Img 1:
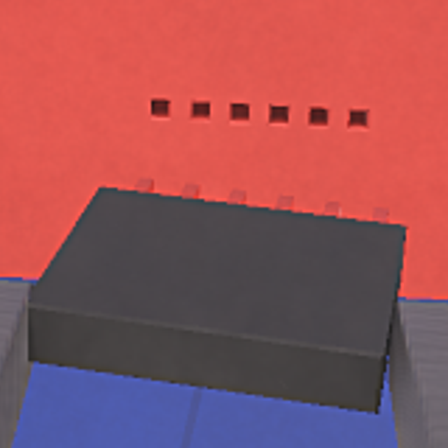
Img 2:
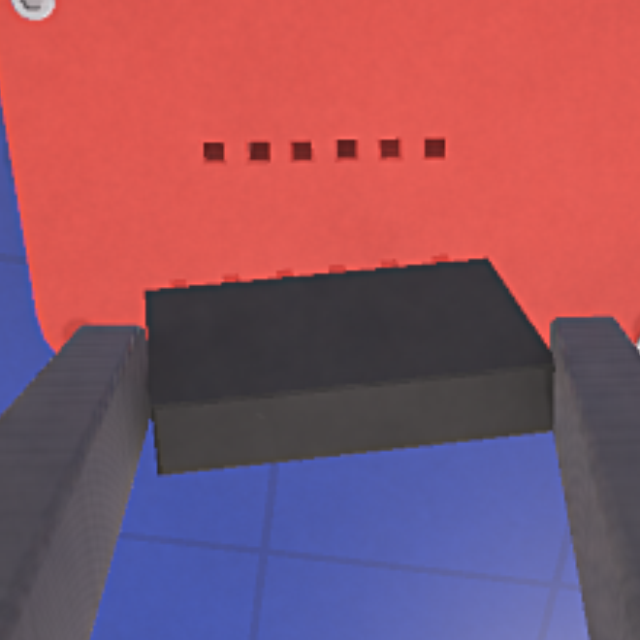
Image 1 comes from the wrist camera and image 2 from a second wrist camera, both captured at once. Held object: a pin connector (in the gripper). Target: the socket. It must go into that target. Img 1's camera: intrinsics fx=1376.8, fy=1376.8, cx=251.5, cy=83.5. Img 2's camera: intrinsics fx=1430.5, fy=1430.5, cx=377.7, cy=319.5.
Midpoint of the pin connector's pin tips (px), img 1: (262, 199)
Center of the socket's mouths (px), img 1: (260, 114)
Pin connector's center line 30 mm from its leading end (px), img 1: (201, 352)
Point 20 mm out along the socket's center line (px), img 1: (261, 167)
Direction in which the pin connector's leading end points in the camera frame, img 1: [0.18, -0.37, 0.91]
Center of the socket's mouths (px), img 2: (324, 150)
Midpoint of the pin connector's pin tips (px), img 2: (310, 274)
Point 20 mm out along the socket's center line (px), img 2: (315, 227)
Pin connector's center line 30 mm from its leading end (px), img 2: (358, 414)
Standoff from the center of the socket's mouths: 30.2 mm
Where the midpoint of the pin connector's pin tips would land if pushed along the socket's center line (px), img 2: (324, 150)
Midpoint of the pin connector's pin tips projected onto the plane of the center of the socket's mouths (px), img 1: (260, 114)

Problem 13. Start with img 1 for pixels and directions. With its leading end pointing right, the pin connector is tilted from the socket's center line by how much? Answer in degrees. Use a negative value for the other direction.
11

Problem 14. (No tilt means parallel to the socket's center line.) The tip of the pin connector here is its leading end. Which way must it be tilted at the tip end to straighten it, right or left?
left

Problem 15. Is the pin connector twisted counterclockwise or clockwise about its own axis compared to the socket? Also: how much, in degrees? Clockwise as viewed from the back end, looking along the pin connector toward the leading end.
0°

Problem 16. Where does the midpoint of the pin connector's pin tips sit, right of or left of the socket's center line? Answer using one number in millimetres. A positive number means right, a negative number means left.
0.0

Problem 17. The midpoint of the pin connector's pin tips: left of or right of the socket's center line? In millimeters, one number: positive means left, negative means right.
0.0

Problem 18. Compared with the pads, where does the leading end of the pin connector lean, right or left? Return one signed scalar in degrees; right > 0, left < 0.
10

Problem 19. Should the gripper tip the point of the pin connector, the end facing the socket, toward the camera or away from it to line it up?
Away from it

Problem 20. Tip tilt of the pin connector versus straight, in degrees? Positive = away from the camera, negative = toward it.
-5°
